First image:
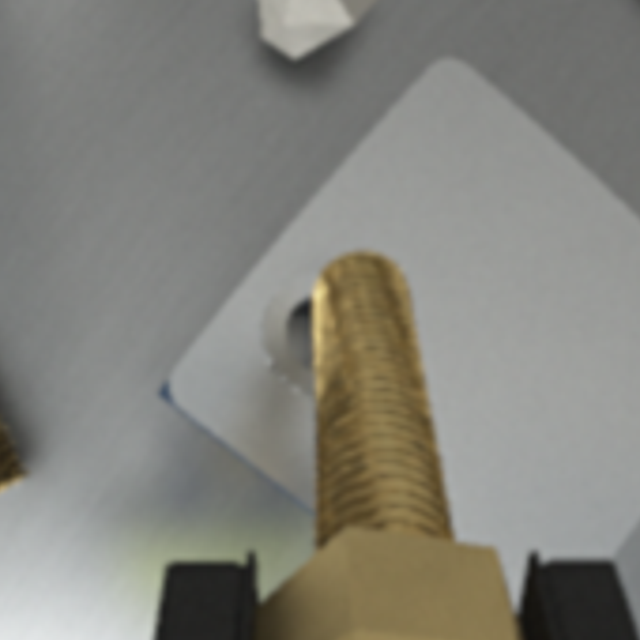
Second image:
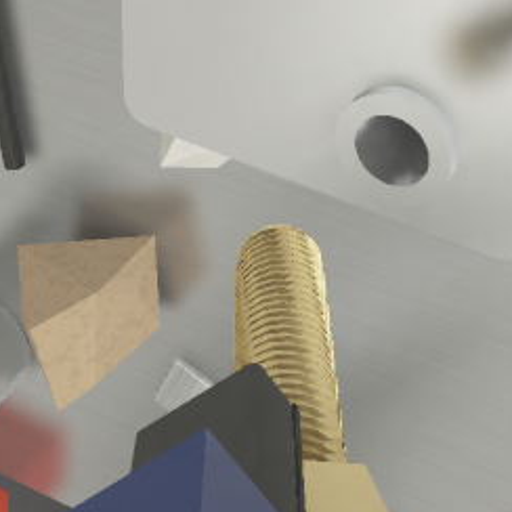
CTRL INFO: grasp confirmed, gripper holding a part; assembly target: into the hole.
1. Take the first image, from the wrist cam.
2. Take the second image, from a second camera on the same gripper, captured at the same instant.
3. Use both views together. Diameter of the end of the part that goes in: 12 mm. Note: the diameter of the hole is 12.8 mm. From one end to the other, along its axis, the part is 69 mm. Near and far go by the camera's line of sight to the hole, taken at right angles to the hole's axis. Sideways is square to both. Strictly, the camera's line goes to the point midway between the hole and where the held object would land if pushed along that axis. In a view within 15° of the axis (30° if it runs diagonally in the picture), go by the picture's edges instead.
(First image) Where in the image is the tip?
(361, 290)
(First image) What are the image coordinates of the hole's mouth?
(325, 332)
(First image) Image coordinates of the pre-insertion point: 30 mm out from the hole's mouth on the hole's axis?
(356, 316)
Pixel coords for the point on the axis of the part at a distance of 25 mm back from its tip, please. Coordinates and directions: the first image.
(371, 394)
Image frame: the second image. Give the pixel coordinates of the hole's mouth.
(391, 151)
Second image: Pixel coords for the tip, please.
(278, 261)
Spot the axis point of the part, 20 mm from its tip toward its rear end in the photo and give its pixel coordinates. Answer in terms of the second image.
(282, 334)
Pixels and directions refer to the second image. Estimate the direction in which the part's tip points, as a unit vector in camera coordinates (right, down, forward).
[-0.08, -0.35, 0.93]
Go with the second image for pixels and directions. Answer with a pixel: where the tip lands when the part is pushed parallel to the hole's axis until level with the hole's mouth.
(373, 153)
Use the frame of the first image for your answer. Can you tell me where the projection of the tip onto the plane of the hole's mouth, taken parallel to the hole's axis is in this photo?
(329, 312)
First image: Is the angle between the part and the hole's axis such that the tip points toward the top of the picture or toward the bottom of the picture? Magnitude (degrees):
32.1° up
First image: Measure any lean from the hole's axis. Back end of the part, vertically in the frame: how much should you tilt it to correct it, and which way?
32.1°, up
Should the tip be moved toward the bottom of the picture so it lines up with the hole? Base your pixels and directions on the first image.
Yes
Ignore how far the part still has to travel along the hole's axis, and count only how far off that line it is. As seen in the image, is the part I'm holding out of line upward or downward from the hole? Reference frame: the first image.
upward
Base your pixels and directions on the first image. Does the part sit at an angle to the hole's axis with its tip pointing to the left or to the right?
Right
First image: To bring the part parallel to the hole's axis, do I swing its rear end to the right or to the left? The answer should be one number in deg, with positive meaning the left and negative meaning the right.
-5.9
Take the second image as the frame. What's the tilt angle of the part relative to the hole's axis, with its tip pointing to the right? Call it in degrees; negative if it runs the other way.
-18.2
